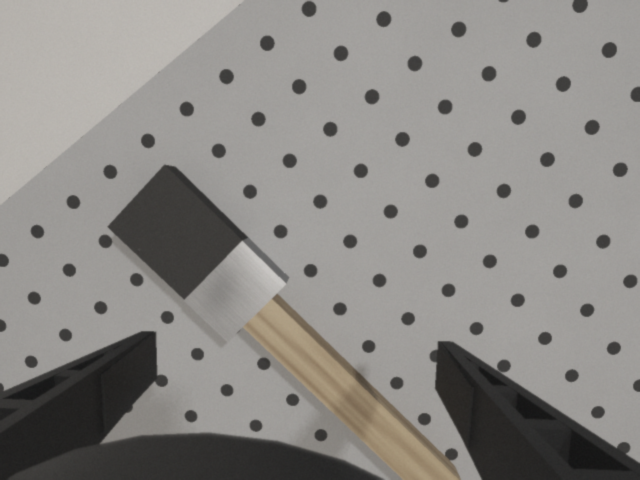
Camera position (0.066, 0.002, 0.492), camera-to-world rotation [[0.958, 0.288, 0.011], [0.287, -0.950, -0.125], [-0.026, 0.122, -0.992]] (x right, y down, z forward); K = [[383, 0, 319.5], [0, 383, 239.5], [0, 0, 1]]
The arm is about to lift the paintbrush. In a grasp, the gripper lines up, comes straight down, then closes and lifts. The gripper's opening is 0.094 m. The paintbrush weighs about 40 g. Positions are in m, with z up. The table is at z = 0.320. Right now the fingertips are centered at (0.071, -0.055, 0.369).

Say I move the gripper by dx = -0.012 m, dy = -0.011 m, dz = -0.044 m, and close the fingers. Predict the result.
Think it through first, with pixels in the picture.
Open fingertips: (168, 328) and (376, 335)
Their height above the table: 0.005 m
Way in: clear.
The fingers overlap it by 0.008 m from their tips.
Width at the pads: 0.056 m
Once gripped, the pads press on it head-on.
Weight: about 40 g
Center of mass: (276, 325), 0.005 m horizontally from the middle of where it's gripped
The pads can hold that.
Answer: It's held firmly, and lifts cleanly.
